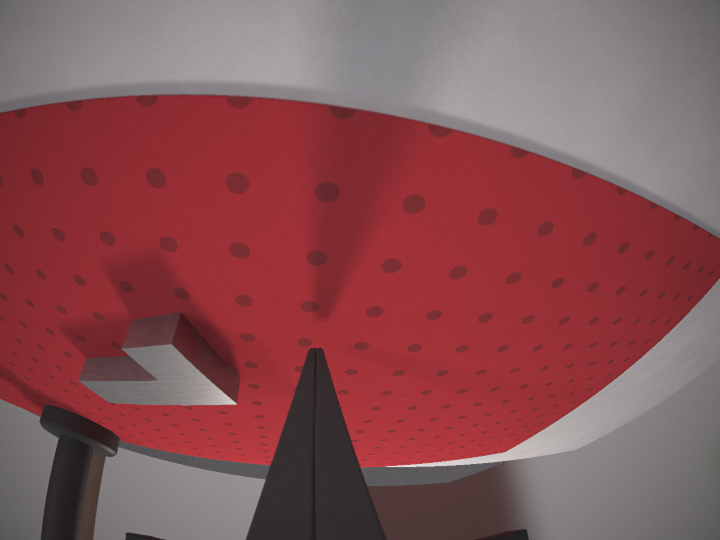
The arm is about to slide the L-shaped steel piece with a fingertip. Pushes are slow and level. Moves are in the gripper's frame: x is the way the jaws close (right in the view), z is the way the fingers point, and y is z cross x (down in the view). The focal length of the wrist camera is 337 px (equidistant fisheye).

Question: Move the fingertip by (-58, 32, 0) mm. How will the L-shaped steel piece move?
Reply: It slides, and turns clockwise by about 15° (seen from above).

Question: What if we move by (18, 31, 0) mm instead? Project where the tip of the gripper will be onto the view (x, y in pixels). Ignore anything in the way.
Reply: (362, 385)

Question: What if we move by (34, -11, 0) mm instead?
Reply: (410, 330)

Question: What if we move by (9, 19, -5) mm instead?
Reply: (342, 384)
